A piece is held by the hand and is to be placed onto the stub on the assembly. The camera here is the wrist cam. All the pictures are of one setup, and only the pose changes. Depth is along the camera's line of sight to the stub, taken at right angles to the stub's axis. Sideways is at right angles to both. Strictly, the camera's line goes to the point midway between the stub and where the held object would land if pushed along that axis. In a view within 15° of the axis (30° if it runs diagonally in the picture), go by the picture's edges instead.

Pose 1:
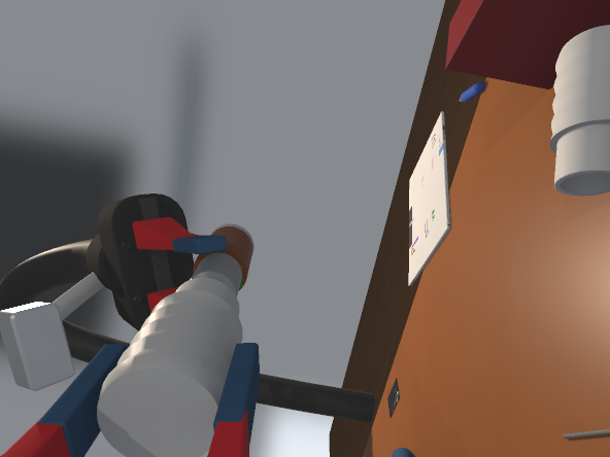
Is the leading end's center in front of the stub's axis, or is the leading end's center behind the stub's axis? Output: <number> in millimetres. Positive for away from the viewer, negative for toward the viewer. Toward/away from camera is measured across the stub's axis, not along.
0.0
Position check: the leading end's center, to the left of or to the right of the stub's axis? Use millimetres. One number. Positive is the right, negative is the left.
0.1
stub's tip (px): [210, 296]
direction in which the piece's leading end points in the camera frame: [-0.05, -0.38, 0.92]

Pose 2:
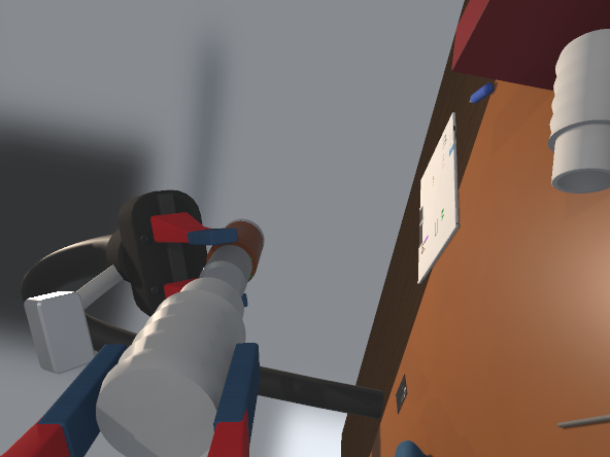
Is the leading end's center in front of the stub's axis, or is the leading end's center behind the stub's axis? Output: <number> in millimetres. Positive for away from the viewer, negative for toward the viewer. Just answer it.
0.0
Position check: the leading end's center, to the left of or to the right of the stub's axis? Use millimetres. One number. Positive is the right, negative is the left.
0.0
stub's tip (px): [221, 284]
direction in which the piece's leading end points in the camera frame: [-0.02, -0.38, 0.92]

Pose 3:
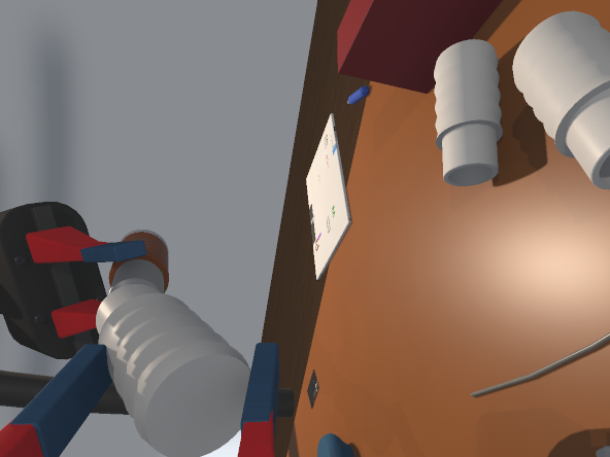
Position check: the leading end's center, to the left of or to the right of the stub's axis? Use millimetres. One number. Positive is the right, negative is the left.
0.0
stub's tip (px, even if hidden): [135, 304]
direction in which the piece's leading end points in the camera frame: [-0.58, -0.31, 0.75]

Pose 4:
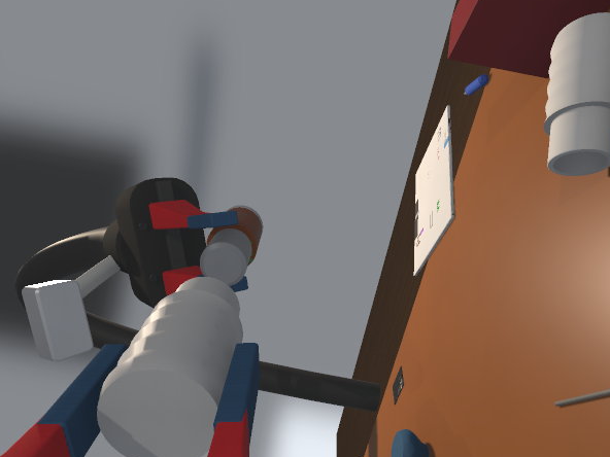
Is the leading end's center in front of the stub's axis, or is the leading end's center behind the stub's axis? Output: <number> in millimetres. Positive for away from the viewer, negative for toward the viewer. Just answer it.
7.6
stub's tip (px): [222, 266]
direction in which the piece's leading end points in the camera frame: [-0.05, -0.39, 0.92]

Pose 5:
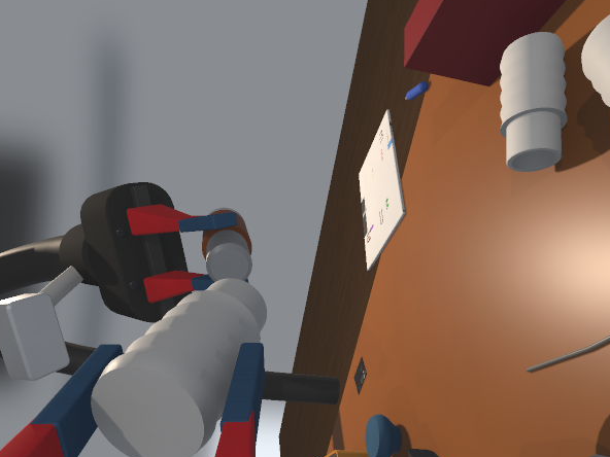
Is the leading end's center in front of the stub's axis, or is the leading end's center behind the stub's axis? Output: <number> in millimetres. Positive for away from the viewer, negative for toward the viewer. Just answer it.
6.4
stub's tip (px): [229, 266]
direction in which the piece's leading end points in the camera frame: [0.17, -0.37, 0.91]

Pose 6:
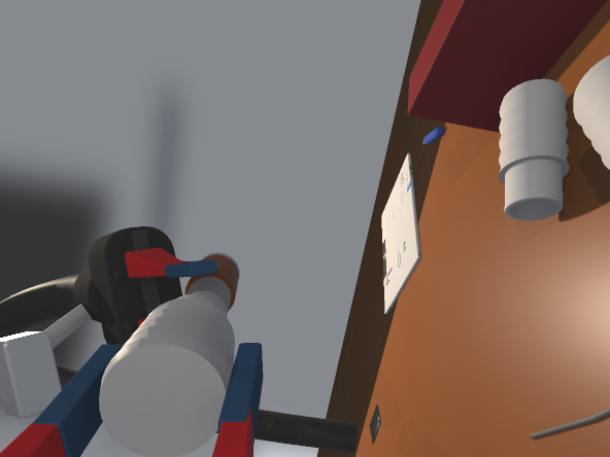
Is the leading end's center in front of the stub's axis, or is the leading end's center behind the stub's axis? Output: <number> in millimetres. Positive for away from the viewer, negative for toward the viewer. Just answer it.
-3.7
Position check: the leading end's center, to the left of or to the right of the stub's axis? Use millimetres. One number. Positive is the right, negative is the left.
-1.7
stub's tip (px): [203, 314]
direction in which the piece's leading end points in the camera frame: [-0.15, -0.20, 0.97]

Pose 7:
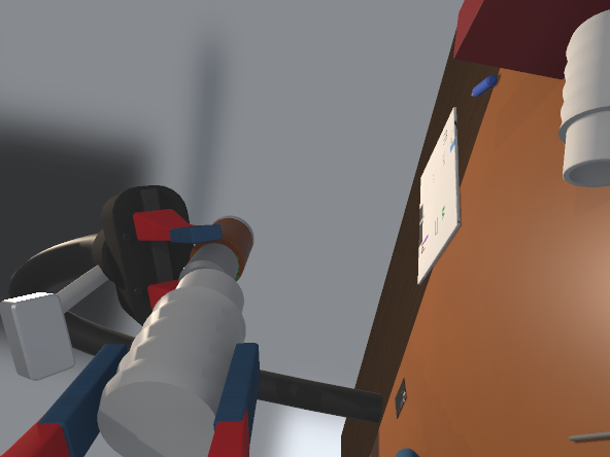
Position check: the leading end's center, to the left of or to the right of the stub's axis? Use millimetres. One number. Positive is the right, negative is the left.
4.8
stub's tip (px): [203, 286]
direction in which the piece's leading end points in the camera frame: [-0.01, -0.47, 0.88]

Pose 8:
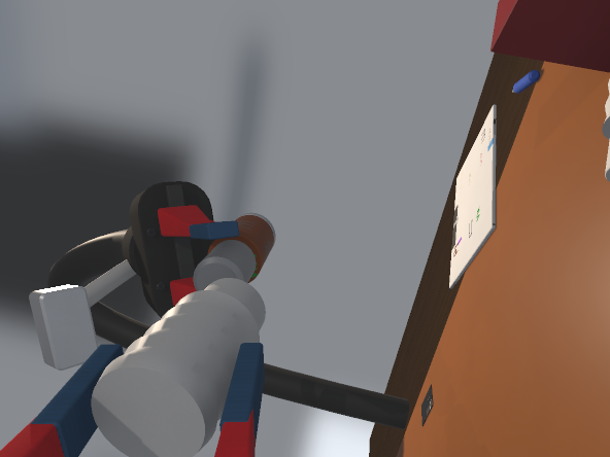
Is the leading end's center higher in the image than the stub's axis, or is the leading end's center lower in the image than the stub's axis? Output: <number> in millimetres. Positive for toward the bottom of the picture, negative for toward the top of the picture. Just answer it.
7.5
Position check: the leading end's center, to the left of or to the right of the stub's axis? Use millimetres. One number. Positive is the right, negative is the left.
8.2
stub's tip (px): [217, 283]
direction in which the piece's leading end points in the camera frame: [0.16, -0.38, 0.91]
